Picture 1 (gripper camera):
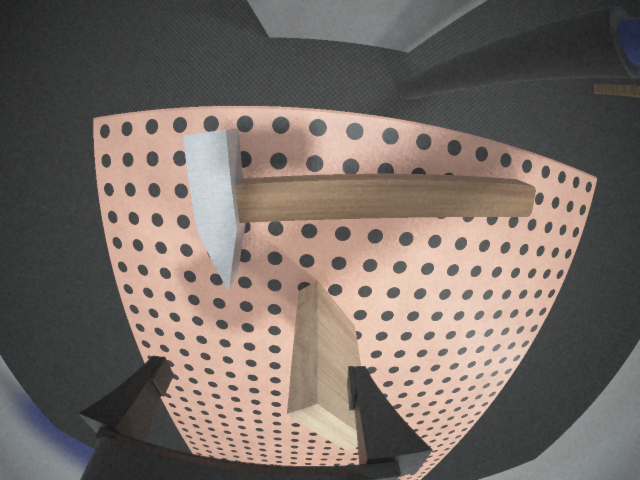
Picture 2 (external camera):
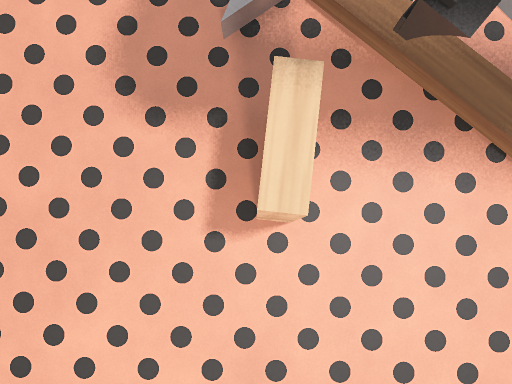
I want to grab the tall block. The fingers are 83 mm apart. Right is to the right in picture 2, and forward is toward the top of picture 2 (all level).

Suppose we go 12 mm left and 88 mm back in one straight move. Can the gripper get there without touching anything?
Yes.
